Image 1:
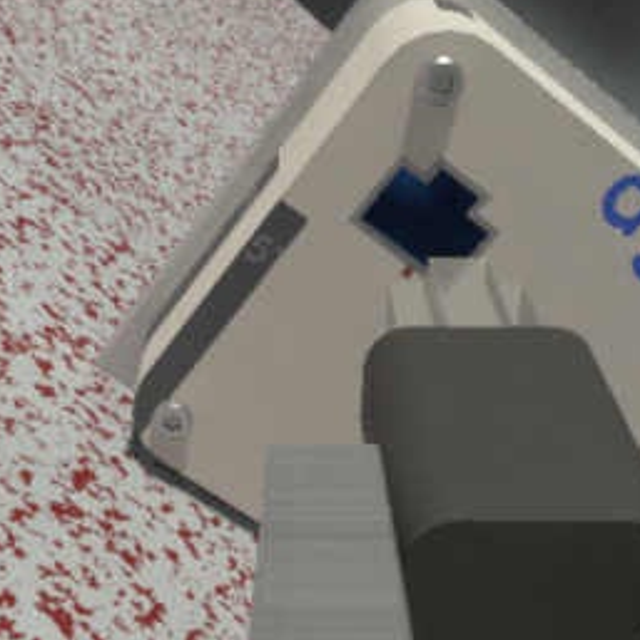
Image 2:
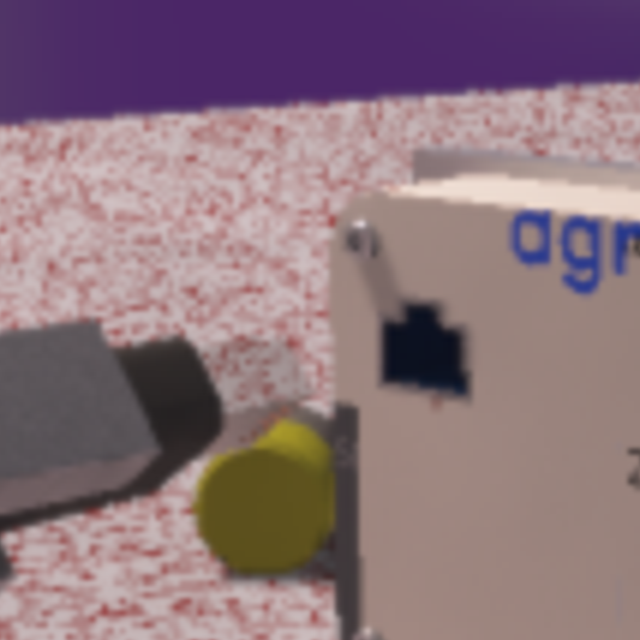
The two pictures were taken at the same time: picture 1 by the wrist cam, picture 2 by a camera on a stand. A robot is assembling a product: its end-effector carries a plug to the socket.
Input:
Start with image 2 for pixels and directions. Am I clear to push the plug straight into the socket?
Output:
No. Turn the plug 36.5° clockwise, as seen from its tail end. Then slide it straight in.
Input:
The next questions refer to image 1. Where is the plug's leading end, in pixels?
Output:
[451, 316]
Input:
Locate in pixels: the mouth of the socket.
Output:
[424, 225]
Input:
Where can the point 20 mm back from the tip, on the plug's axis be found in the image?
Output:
[482, 420]
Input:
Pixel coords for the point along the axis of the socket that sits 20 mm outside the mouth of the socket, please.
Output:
[446, 299]
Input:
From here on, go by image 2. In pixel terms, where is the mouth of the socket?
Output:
[423, 356]
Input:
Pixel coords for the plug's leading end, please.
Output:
[270, 391]
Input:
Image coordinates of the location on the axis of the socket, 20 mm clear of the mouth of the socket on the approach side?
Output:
[295, 386]
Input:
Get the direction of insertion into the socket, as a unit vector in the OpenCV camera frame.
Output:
[0.68, -0.10, 0.73]
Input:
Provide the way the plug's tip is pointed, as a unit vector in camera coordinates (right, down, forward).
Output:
[0.68, -0.10, 0.73]
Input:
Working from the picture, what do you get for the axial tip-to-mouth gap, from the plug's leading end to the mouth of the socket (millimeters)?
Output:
24
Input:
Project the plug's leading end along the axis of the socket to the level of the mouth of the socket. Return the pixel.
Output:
[423, 356]
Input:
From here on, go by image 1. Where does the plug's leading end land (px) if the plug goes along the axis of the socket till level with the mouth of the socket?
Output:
[425, 225]
